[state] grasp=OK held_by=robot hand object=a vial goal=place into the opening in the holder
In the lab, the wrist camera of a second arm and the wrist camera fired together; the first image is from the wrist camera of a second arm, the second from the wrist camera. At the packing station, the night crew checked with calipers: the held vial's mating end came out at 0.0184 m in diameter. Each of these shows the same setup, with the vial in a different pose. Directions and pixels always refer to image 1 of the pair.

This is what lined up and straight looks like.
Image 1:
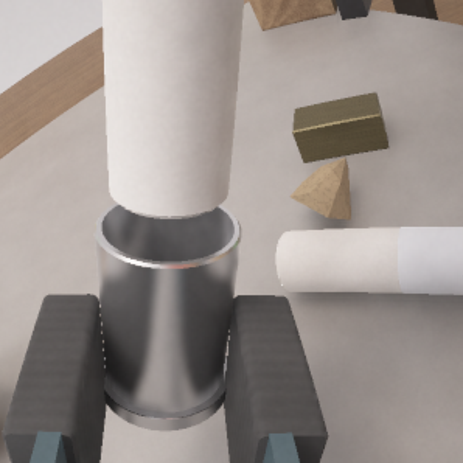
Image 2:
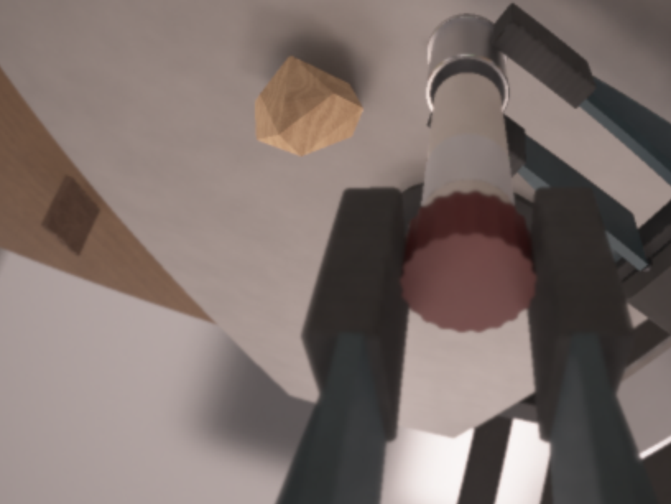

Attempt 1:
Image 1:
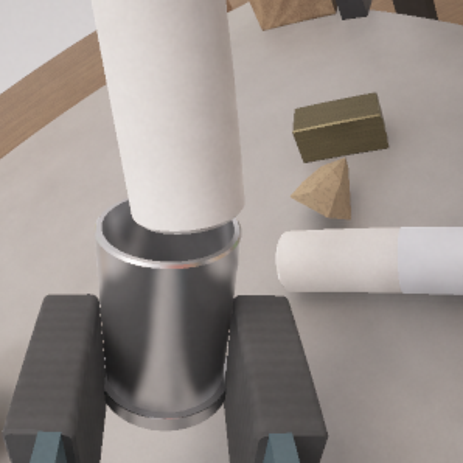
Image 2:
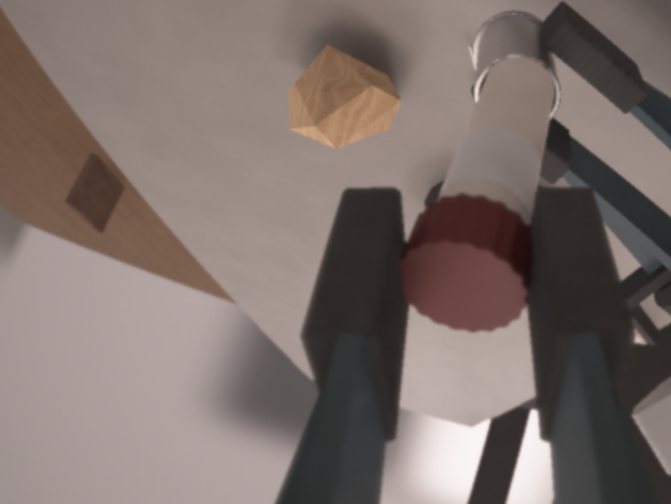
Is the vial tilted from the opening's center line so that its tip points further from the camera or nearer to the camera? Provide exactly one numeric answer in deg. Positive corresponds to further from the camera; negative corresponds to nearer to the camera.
-5

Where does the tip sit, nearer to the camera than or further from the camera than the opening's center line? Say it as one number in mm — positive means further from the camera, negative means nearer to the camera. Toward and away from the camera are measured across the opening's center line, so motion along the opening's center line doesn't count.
1.8

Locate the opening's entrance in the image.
(168, 224)

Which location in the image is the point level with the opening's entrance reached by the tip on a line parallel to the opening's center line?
(188, 219)

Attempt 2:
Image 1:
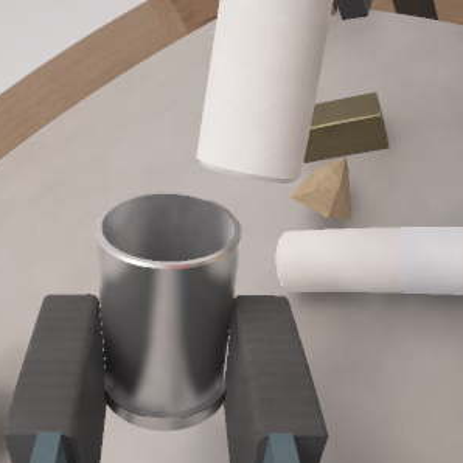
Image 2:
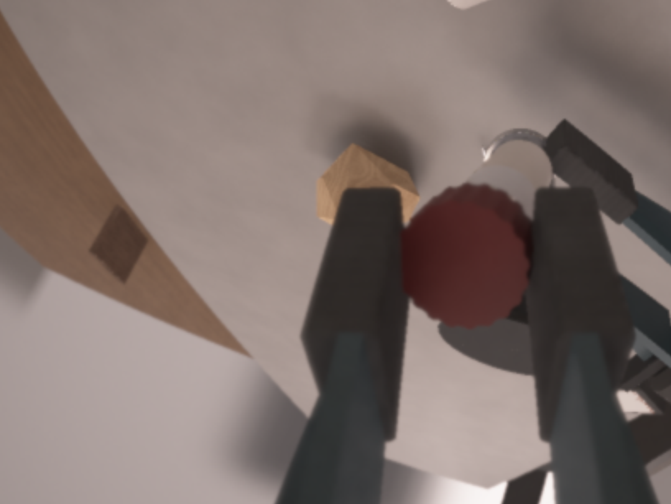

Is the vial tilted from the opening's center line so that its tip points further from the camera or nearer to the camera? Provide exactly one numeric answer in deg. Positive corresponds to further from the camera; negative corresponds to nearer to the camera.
-15

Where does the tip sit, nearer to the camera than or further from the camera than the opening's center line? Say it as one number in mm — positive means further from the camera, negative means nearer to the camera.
12.2

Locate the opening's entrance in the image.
(168, 224)

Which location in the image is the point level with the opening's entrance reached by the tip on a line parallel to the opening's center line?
(244, 196)

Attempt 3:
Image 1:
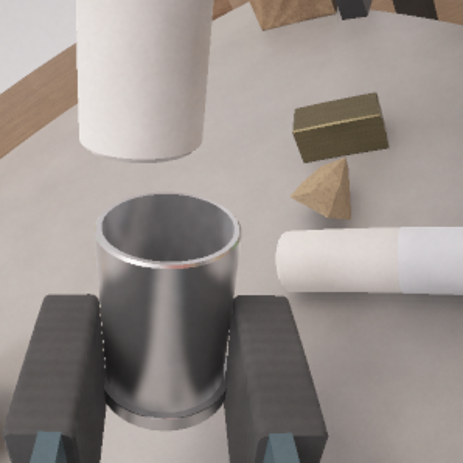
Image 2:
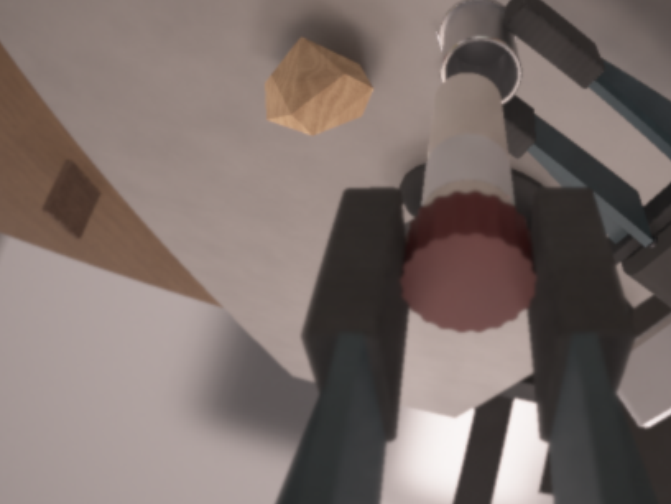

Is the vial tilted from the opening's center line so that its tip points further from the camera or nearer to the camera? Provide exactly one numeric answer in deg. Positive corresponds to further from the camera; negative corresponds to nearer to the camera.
-1

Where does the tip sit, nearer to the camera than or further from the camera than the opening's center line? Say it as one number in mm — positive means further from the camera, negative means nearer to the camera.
1.9

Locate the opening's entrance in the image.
(168, 224)

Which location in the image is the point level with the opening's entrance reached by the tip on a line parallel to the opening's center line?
(141, 218)

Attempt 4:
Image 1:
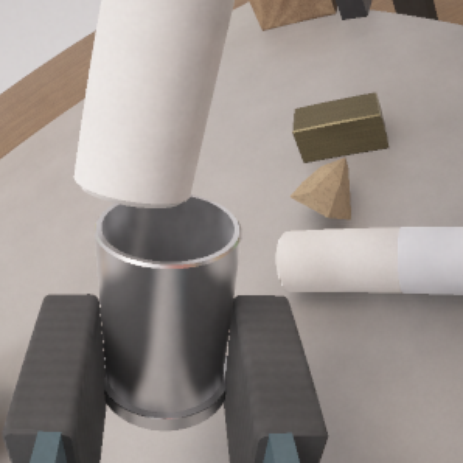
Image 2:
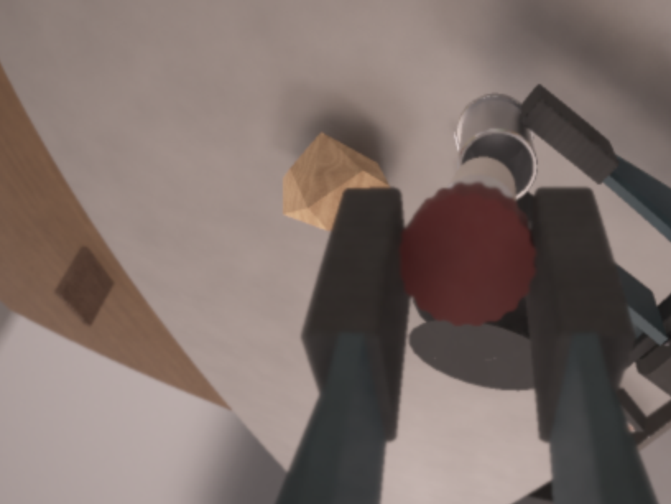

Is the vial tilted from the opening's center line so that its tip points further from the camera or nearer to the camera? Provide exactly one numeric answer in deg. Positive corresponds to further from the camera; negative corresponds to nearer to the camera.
-10

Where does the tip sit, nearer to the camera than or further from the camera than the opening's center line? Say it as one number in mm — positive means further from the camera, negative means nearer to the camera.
1.0

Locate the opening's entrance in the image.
(168, 224)

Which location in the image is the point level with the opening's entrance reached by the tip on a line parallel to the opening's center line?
(132, 221)
